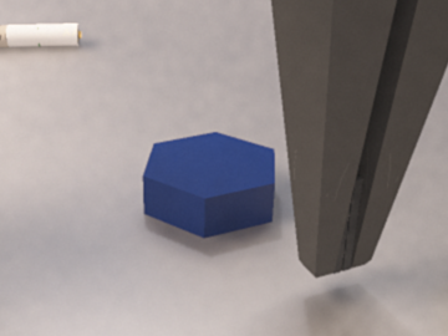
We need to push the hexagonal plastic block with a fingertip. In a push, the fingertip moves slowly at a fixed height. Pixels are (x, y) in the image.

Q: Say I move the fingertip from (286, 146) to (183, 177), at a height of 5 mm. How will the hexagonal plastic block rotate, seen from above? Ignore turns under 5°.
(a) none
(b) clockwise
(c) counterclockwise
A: c
